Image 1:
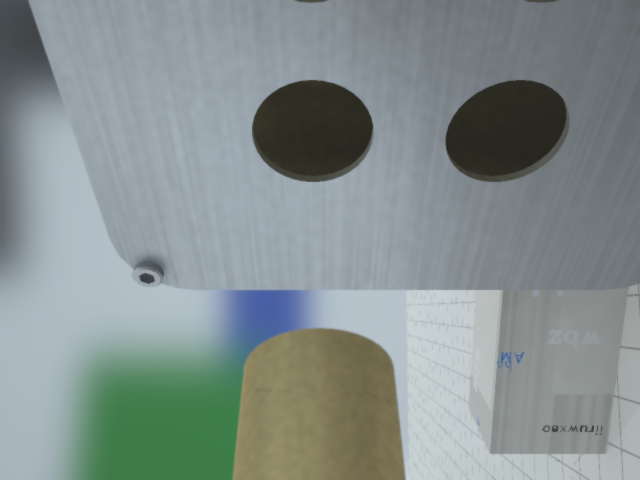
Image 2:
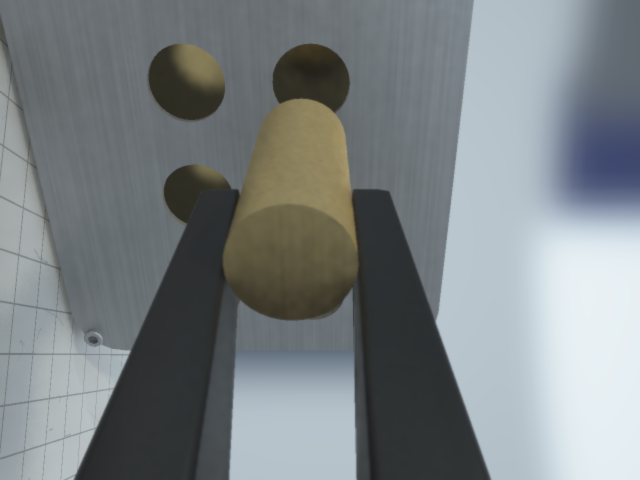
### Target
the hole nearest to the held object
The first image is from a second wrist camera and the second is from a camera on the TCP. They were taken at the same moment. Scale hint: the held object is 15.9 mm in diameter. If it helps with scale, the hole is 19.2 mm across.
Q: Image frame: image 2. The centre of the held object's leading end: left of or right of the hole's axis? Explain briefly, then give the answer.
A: Leading end at [301, 142], hole at [310, 84]
Gap along the axis ≈ 44.0 mm
Pushed straight in, it lands at [306, 82]
Its miss has a component of 4.2 px left
Scale that way ≈ 4.07 px/mm
Offset = 4.2 / 4.07 = 1.0 mm
Final answer: Left
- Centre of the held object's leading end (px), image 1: [319, 373]
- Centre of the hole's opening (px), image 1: [312, 134]
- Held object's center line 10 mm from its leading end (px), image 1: [319, 464]
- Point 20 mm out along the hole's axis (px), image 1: [311, 219]
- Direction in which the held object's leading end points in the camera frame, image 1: [0.00, -0.70, 0.72]
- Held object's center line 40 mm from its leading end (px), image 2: [292, 249]
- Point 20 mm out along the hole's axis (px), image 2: [309, 106]
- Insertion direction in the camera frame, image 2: [0.00, -0.47, 0.88]
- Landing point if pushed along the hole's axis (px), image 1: [319, 136]

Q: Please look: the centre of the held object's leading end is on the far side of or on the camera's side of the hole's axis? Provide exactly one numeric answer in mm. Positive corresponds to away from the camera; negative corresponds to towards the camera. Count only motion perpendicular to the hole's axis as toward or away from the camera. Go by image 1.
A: 0.2
